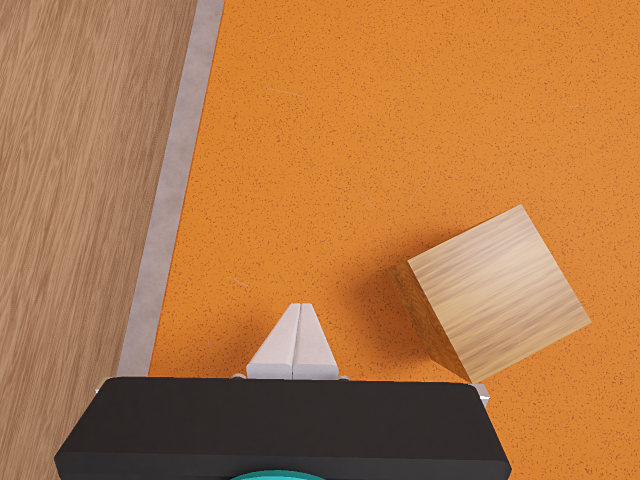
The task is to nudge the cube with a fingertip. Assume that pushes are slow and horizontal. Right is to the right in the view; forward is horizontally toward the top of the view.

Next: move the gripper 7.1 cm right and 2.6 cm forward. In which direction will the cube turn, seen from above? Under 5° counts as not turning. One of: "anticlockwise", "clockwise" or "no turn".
clockwise

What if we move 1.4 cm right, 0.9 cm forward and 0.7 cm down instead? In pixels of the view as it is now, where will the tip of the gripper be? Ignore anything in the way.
(330, 293)

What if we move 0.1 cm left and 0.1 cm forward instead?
(298, 310)

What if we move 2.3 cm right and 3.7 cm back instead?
(352, 397)

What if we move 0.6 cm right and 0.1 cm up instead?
(314, 313)

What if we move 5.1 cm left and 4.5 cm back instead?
(188, 414)

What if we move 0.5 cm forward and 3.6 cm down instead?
(305, 300)

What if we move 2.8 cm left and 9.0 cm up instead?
(149, 335)
